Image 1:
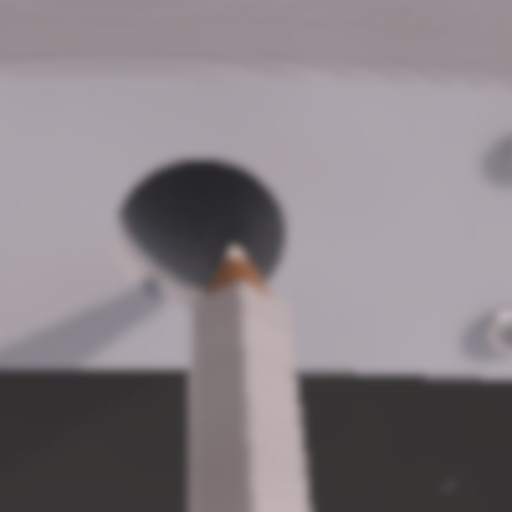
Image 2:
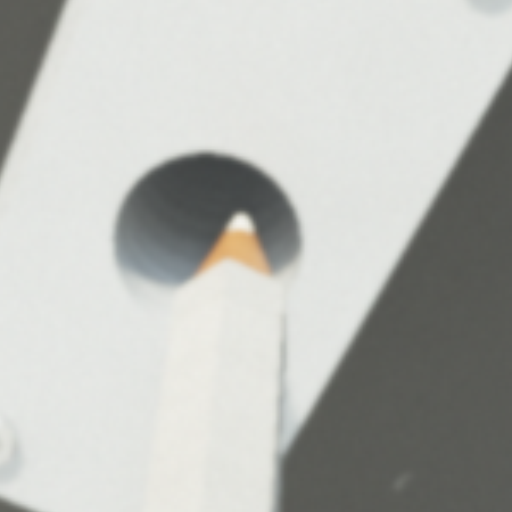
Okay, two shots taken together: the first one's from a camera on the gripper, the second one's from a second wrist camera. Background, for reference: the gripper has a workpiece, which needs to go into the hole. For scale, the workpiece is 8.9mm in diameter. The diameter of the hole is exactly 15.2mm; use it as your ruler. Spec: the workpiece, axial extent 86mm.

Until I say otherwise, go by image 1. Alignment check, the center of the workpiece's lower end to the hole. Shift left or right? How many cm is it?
left, 0.3 cm
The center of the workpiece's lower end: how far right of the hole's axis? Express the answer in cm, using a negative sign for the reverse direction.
+0.3
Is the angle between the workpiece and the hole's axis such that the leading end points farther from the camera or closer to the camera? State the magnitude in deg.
0°
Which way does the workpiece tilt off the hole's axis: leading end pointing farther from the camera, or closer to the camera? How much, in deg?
0°
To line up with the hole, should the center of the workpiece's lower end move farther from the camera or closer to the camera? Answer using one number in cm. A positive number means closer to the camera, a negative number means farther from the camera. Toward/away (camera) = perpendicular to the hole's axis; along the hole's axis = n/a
+0.2
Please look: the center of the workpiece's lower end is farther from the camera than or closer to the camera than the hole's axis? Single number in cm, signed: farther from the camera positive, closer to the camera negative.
+0.2
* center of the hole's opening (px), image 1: [200, 235]
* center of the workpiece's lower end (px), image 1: [235, 252]
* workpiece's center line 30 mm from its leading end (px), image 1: [243, 428]
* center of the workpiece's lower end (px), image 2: [241, 221]
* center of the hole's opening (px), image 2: [207, 246]
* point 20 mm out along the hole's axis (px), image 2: [190, 382]
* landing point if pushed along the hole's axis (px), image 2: [241, 220]
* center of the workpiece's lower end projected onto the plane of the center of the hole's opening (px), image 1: [235, 251]
